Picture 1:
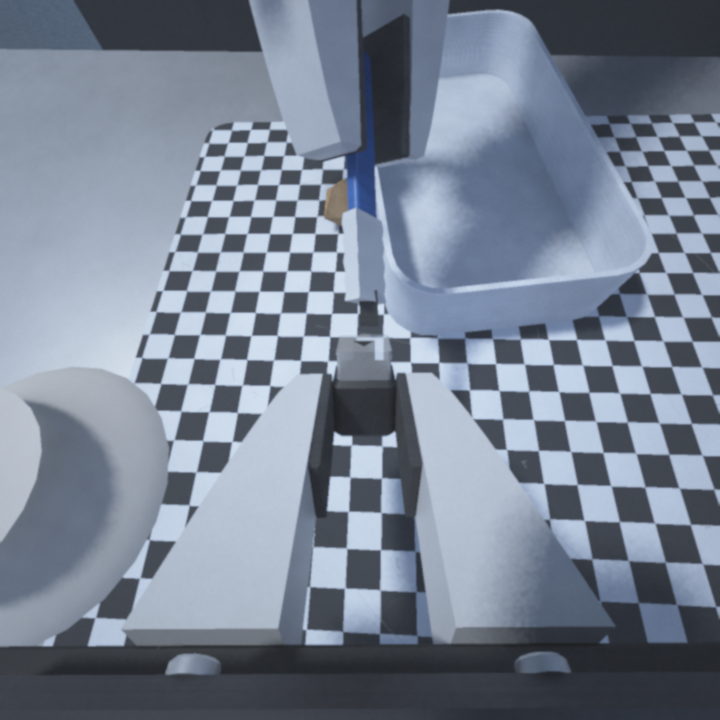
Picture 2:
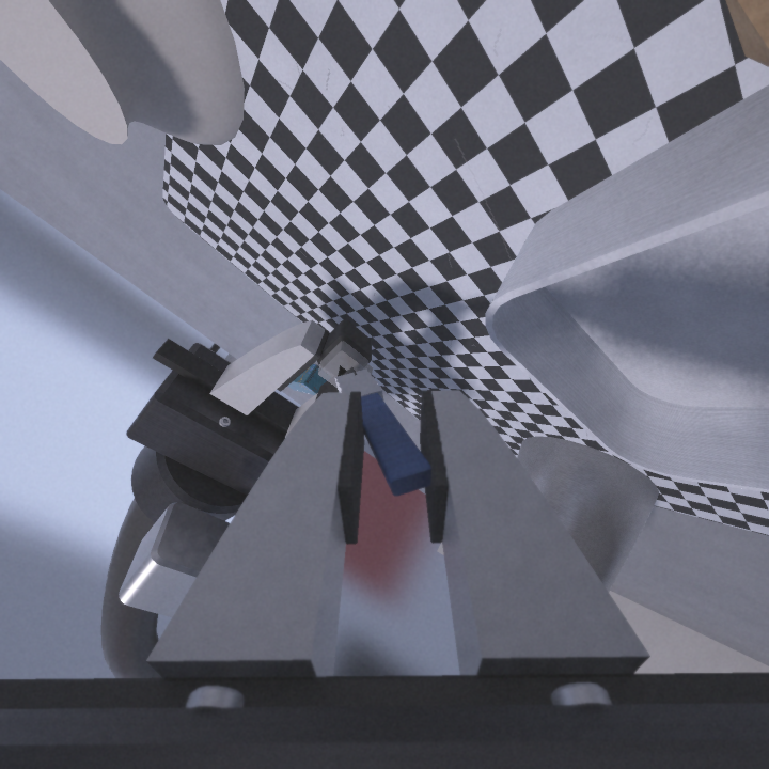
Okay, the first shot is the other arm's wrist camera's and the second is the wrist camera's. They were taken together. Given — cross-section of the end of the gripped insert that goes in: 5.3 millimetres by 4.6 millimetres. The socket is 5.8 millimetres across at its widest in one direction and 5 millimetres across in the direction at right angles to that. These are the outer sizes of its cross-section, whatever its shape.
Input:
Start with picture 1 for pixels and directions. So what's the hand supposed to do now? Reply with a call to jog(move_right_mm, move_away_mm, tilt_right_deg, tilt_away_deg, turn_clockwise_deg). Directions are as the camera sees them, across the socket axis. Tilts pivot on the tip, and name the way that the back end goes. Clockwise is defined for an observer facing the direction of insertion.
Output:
jog(-0.9, -3.0, 2, -21, -38)
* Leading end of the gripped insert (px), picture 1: (367, 326)
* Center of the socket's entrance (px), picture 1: (363, 342)
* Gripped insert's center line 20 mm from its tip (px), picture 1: (364, 251)
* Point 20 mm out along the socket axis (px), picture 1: (363, 262)
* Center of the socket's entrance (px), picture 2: (342, 372)
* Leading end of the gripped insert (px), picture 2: (349, 374)
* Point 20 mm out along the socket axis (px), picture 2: (338, 405)
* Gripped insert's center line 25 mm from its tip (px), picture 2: (363, 397)
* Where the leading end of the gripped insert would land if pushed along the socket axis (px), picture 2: (349, 369)
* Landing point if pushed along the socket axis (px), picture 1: (367, 339)
